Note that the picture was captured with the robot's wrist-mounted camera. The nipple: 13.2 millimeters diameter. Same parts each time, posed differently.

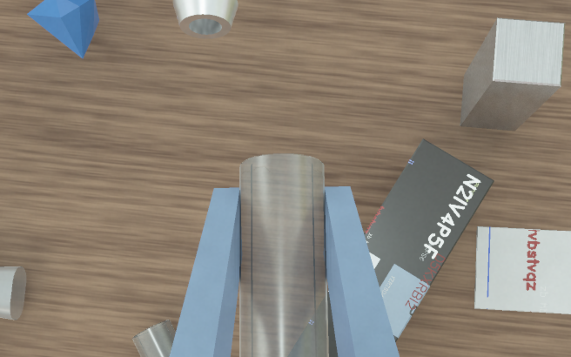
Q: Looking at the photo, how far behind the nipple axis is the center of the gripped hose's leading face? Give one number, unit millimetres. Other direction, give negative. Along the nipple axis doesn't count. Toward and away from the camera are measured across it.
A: 17.2
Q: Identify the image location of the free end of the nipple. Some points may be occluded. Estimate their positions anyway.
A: [205, 26]
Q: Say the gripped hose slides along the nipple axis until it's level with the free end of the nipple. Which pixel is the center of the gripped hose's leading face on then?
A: [280, 64]
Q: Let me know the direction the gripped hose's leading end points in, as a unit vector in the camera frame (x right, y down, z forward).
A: [-0.01, -0.98, 0.20]
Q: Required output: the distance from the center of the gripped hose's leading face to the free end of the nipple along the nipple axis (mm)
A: 23.8 mm

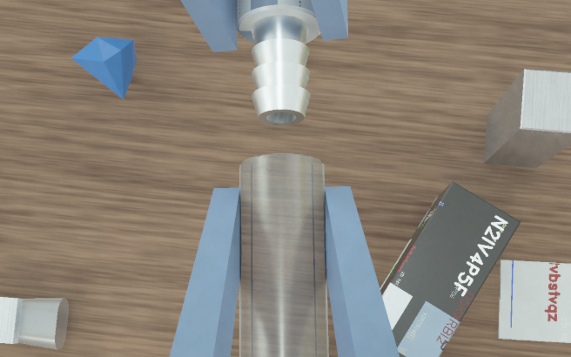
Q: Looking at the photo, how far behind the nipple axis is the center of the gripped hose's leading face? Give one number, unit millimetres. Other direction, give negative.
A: 0.0
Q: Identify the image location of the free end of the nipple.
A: [281, 117]
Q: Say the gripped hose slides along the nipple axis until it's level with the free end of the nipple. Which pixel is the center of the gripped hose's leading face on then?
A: [281, 117]
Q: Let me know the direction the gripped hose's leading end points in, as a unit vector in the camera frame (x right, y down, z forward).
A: [-0.01, -0.98, 0.20]
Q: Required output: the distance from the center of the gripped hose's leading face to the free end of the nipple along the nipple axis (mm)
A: 11.1 mm

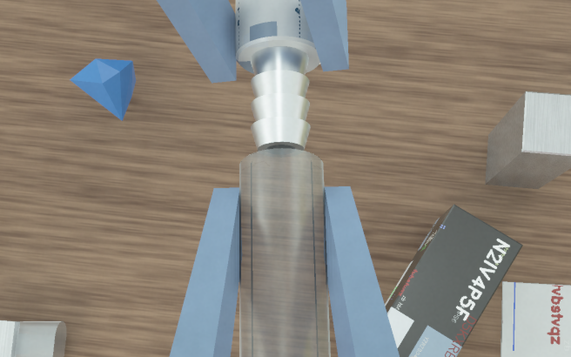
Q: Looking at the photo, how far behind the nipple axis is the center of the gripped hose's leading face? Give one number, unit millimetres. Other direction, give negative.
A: 2.1
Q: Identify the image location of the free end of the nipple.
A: [280, 149]
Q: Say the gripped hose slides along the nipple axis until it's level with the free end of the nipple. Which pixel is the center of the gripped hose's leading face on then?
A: [281, 152]
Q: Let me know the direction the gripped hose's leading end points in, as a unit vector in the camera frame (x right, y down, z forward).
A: [-0.02, -0.95, 0.30]
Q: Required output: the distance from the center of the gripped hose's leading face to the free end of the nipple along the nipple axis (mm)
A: 2.8 mm

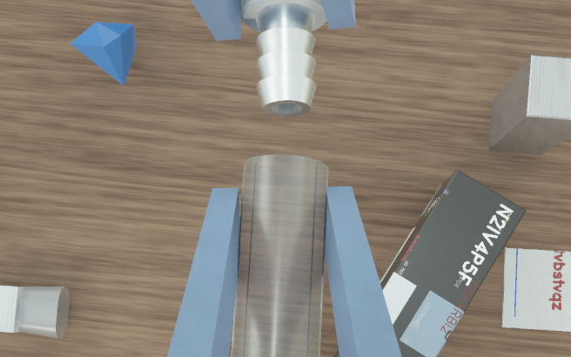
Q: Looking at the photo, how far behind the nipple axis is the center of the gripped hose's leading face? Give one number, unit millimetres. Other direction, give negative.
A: 3.7
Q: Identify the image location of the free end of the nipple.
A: [286, 108]
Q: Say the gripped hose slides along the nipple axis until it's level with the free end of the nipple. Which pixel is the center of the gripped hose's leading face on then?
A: [285, 114]
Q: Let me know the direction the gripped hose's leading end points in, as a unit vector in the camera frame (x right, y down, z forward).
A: [0.06, -0.98, 0.19]
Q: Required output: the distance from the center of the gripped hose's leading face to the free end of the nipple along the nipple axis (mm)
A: 11.8 mm

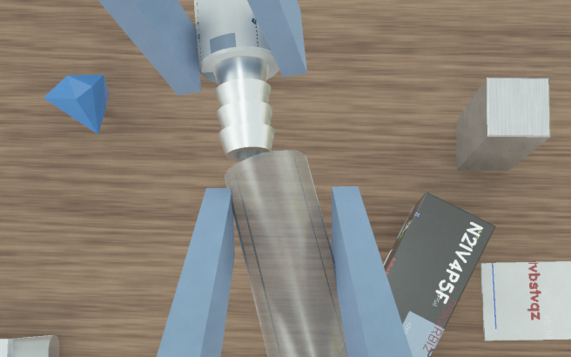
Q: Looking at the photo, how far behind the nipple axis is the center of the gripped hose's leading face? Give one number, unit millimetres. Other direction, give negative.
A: -6.3
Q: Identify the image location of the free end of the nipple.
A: [248, 154]
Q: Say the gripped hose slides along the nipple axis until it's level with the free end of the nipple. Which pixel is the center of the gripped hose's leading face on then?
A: [263, 143]
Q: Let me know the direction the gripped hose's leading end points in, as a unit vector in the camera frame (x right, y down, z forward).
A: [-0.24, -0.94, 0.23]
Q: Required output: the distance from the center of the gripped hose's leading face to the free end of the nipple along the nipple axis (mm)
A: 5.4 mm

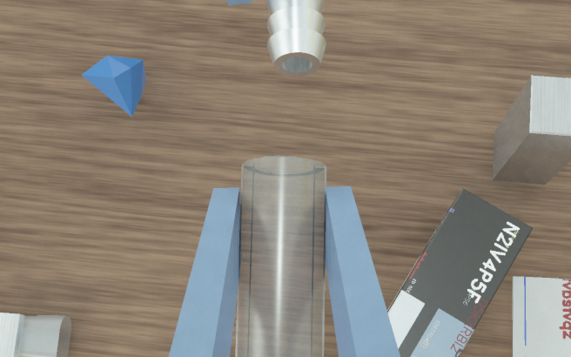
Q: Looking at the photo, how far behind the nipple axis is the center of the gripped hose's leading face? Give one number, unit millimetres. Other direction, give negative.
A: 5.2
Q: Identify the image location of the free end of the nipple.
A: [296, 64]
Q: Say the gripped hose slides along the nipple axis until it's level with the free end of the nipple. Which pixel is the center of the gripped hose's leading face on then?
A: [283, 77]
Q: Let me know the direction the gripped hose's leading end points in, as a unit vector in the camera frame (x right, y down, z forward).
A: [0.02, -0.99, 0.16]
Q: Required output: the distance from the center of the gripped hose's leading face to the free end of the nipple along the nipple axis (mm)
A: 22.0 mm

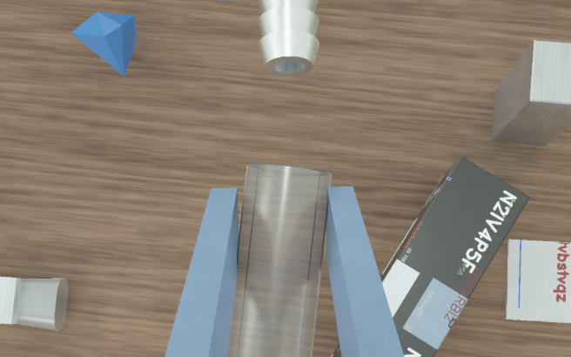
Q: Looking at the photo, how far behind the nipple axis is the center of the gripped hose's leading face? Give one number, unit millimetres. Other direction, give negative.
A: 6.3
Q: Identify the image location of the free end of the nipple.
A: [289, 66]
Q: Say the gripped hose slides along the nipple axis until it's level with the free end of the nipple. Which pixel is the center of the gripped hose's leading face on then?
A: [288, 79]
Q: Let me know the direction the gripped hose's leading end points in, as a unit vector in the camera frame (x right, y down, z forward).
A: [0.11, -0.99, 0.01]
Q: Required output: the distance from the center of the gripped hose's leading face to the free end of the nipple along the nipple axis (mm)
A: 21.0 mm

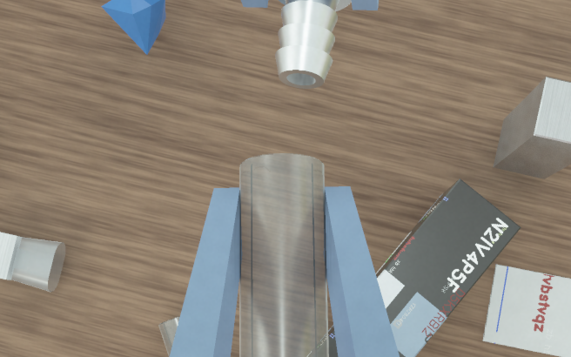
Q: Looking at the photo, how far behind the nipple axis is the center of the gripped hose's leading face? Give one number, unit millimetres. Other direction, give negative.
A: -0.8
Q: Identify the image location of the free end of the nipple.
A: [301, 79]
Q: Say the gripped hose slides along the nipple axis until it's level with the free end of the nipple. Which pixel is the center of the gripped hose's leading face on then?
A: [293, 77]
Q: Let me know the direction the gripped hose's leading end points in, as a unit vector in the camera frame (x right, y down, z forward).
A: [-0.01, -0.98, 0.20]
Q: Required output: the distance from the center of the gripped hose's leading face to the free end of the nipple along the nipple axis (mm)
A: 20.9 mm
